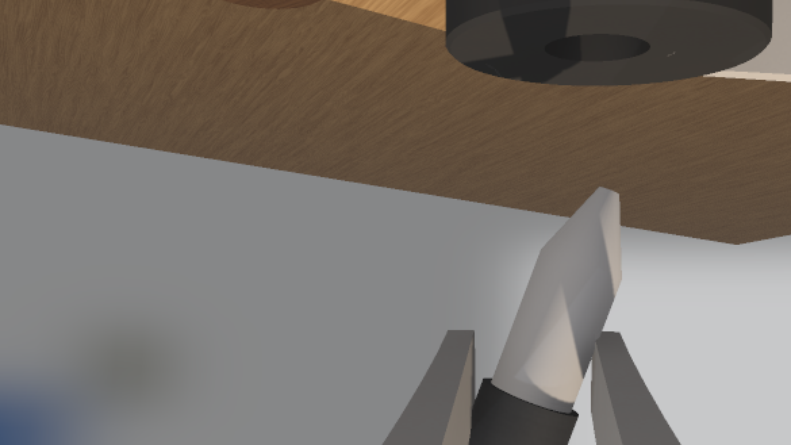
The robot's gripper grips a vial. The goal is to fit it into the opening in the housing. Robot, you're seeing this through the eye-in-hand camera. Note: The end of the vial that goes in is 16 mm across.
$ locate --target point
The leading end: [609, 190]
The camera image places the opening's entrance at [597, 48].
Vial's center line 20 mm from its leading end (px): [570, 292]
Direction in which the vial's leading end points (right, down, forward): [0.35, -0.93, -0.07]
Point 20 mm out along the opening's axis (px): [596, 156]
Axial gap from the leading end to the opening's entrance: 26.7 mm
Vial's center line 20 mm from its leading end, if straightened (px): [608, 299]
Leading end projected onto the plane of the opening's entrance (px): [610, 42]
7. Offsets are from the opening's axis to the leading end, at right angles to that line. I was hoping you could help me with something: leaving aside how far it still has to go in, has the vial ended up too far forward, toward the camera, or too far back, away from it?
forward
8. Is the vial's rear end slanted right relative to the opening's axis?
No
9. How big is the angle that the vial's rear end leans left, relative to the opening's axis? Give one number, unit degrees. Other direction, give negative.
20.4
